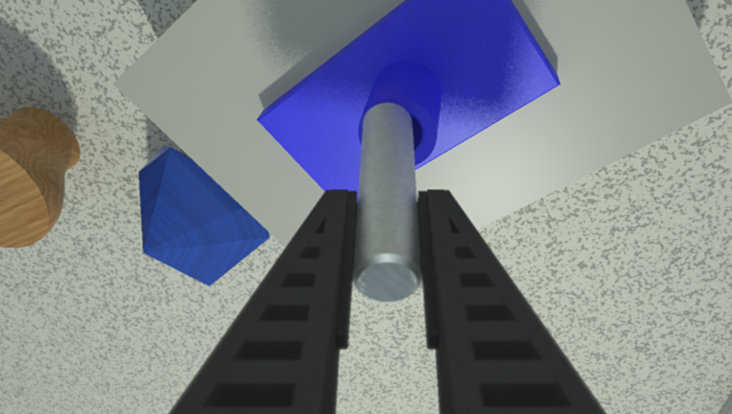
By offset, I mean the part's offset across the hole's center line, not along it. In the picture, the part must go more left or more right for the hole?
More right

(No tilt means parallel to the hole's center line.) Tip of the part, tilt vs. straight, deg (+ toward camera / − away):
2°

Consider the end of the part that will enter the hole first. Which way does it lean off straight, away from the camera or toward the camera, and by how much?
Toward the camera, 2°

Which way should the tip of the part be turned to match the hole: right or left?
Right

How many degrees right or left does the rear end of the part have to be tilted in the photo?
8° left.

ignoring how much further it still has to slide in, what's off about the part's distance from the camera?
it's too close
